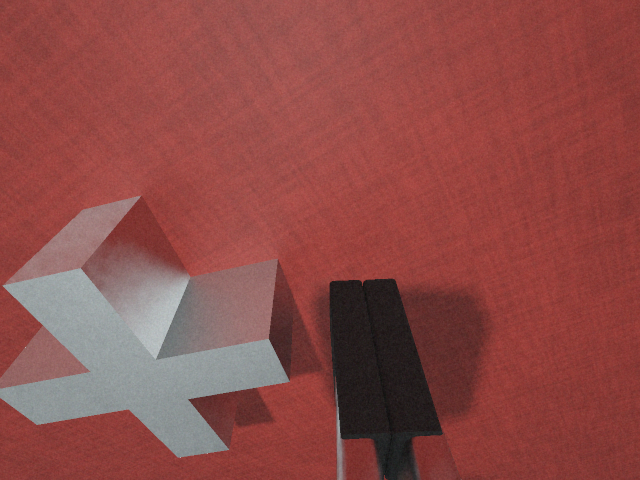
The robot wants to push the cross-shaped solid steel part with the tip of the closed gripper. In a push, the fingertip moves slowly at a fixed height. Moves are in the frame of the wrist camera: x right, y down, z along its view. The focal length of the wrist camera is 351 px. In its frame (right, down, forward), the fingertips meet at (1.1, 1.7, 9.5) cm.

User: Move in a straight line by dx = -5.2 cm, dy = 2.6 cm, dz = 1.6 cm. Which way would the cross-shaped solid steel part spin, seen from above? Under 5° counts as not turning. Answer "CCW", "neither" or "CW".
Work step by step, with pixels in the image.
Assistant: The push goes from (361, 303) to (190, 376).
In the image, it goes mostly left.
The center of mass is at (161, 338).
The push's line passes below the center of mass.
Pushing left, below the center of mass, turns it clockwise.
Answer: CW

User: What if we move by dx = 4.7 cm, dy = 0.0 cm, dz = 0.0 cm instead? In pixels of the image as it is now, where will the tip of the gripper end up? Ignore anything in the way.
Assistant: (535, 303)

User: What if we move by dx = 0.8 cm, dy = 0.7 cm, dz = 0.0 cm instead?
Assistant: (390, 329)

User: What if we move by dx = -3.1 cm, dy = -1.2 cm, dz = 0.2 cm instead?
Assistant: (247, 257)

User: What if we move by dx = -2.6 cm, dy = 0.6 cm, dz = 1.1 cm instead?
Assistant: (270, 317)
